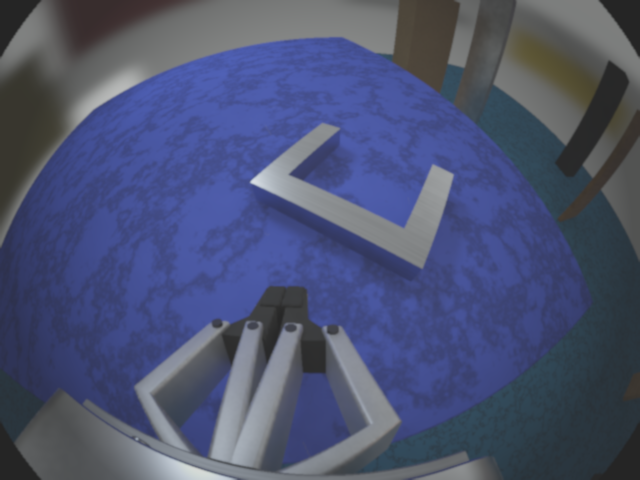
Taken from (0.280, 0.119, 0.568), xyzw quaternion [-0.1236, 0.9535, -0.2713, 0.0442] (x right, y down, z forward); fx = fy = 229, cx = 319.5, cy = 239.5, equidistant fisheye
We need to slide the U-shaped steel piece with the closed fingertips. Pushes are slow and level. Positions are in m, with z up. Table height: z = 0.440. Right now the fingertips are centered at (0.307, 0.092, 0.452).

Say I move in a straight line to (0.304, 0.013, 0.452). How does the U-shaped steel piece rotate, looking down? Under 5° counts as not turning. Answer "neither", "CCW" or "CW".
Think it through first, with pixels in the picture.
The push goes from (287, 303) to (329, 195).
In the picture, it goes mostly up.
The center of mass is at (352, 193).
The push's line passes left of the center of mass.
Pushing up, left of the center of mass, turns it clockwise.
Answer: CW
